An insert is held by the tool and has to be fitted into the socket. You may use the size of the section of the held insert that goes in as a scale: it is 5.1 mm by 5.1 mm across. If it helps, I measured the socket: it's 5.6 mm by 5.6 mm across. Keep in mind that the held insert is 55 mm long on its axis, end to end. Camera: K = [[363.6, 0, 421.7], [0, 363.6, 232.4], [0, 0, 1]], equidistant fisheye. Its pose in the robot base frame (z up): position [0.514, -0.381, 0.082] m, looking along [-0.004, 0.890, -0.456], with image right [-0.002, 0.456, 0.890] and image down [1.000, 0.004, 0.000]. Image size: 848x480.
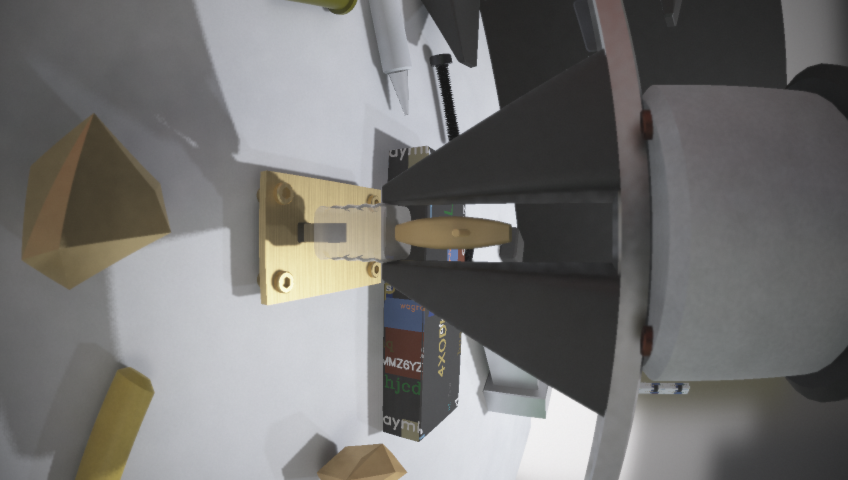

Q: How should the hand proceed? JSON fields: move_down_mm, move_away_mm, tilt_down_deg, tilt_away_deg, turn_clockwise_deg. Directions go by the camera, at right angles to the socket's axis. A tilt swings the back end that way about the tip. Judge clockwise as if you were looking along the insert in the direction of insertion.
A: {"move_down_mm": -0.1, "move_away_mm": 0.0, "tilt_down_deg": 0, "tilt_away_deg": 0, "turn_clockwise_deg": 0}
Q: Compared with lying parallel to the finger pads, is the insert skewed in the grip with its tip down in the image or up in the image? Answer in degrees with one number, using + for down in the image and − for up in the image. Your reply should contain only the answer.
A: 0
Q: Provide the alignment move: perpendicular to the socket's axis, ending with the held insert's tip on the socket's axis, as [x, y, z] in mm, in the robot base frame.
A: [-0.1, 0.0, 0.0]
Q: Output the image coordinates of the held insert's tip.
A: (310, 232)
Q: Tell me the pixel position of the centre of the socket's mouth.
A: (304, 232)
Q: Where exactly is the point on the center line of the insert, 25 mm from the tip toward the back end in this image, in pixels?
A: (385, 232)
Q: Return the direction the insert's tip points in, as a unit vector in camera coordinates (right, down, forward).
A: [-0.89, 0.00, 0.46]
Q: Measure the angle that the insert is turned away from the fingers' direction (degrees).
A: 0
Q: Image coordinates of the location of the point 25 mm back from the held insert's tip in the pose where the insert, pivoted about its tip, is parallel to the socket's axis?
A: (385, 232)
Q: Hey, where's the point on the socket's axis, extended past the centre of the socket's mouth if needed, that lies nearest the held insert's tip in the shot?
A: (310, 232)
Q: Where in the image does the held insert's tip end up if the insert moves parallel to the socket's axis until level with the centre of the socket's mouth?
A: (304, 232)
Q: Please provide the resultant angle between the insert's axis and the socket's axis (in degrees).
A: 0
